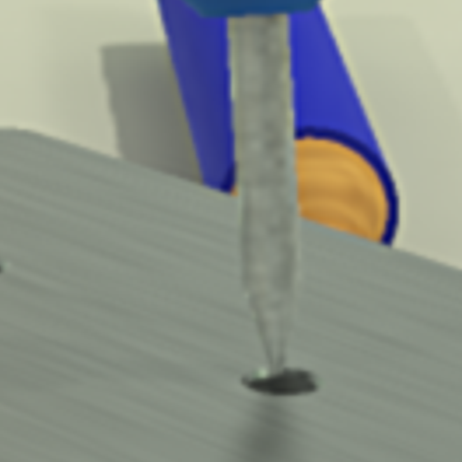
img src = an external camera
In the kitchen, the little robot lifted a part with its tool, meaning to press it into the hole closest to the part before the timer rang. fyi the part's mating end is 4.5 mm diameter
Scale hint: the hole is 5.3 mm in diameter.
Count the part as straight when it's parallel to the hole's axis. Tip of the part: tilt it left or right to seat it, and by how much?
Left by 4°
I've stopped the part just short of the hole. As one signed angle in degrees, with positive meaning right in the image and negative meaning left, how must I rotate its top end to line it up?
4°
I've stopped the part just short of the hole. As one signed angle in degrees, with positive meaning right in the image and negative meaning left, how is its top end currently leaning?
-4°
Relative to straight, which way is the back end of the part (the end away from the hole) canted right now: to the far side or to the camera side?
Far side
